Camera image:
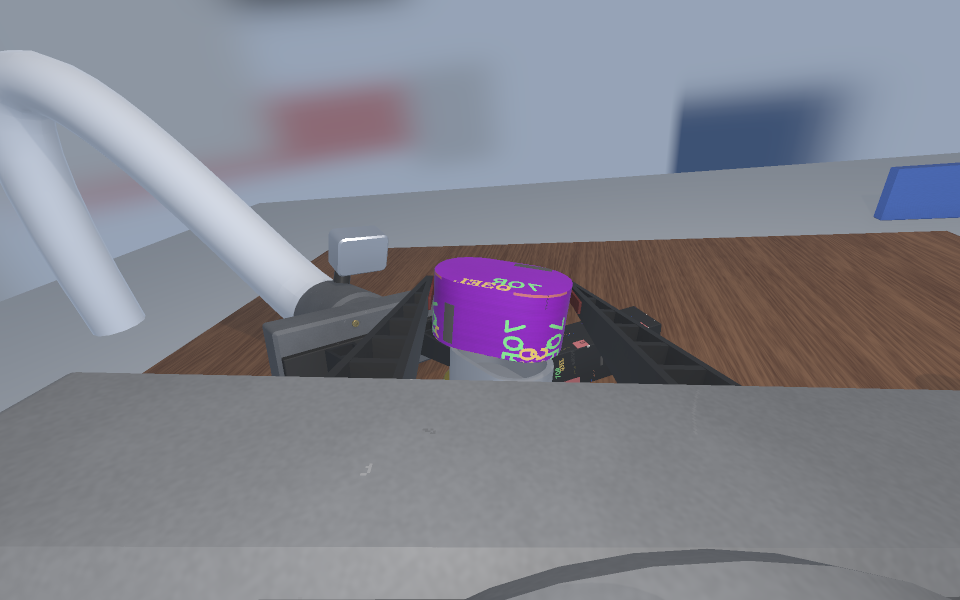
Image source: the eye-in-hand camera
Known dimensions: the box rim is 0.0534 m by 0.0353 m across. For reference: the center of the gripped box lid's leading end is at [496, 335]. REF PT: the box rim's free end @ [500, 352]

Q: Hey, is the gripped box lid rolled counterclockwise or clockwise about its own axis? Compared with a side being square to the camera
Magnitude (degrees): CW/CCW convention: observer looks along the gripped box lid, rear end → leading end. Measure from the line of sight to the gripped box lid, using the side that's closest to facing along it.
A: clockwise, 11 deg
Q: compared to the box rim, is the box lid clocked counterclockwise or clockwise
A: counterclockwise
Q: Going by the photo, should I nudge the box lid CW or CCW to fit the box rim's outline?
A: Nudge it 32° CW.
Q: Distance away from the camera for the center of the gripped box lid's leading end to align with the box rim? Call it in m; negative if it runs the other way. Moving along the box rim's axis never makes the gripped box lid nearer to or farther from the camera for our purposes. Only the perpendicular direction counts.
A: 0.0059
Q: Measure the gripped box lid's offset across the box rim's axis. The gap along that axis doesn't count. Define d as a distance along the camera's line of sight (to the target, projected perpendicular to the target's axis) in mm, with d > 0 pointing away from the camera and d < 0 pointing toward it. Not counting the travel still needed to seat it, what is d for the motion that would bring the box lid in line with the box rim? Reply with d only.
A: 5.9
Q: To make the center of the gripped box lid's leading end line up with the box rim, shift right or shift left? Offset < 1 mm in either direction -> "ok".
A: right
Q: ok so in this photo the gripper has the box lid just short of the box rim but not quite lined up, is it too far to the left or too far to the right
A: too far to the left
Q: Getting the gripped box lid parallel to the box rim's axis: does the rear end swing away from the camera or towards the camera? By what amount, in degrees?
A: away, 1 deg
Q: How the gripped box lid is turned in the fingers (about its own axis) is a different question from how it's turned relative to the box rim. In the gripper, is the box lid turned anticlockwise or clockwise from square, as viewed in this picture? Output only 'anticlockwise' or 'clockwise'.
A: clockwise
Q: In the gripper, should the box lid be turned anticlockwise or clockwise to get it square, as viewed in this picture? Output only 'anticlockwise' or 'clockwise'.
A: anticlockwise
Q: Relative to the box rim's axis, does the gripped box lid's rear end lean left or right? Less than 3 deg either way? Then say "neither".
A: neither
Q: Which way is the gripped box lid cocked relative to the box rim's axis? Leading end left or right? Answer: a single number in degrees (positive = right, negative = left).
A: -2
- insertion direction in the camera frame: [-0.04, 0.93, 0.35]
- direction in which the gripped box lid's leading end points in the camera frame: [-0.08, 0.93, 0.37]
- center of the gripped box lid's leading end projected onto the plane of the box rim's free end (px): [494, 358]
